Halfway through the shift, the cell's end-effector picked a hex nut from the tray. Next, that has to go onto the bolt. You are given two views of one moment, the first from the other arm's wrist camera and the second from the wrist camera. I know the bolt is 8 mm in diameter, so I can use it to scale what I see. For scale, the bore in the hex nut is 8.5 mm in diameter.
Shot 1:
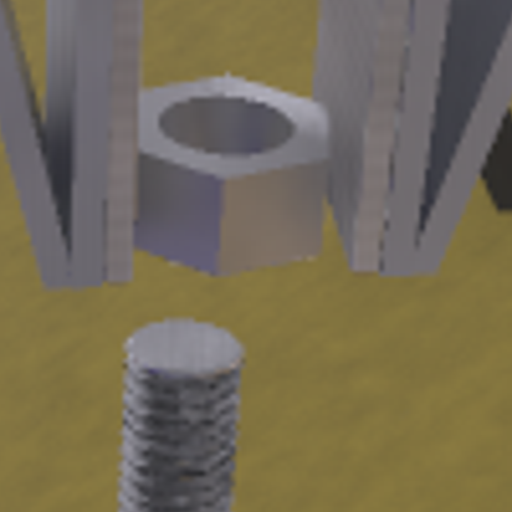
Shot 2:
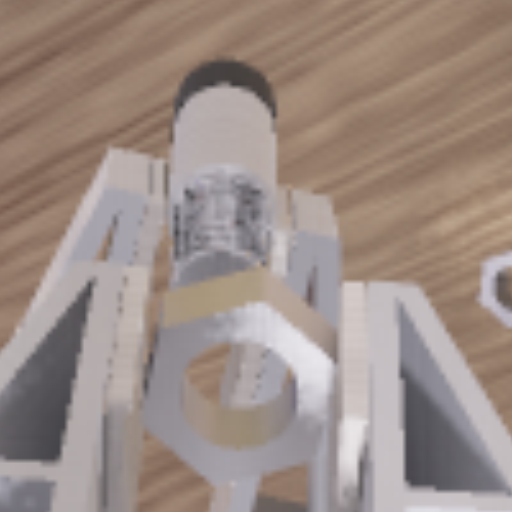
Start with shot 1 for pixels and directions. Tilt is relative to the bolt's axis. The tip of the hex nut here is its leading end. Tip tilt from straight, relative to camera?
3.1° away from the camera.
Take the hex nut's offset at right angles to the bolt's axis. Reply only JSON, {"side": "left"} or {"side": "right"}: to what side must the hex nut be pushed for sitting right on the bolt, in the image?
{"side": "left"}
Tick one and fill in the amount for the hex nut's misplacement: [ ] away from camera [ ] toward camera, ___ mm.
Toward camera, 0.9 mm
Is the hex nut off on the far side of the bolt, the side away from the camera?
No
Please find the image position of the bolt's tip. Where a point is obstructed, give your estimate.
(184, 344)
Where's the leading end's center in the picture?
(219, 224)
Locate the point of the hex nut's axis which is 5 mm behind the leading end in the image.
(224, 151)
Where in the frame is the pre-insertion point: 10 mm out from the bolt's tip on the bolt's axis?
(193, 202)
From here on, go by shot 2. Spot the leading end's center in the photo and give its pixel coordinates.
(239, 355)
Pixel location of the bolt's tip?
(220, 296)
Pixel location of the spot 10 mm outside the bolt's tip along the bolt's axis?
(219, 344)
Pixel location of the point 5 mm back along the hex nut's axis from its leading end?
(239, 384)
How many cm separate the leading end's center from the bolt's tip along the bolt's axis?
0.90 cm
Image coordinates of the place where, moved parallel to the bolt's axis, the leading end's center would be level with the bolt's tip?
(239, 312)
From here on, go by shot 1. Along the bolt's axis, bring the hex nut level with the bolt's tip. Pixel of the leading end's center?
(210, 352)
